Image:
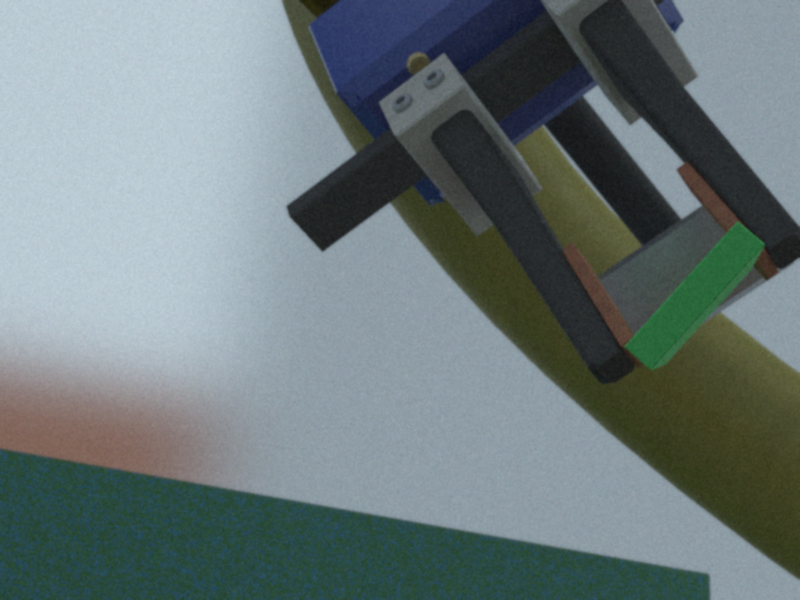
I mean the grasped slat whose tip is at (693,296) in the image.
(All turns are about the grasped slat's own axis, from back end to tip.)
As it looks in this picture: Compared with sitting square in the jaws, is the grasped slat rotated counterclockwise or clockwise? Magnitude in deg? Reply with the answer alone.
counterclockwise, 14°
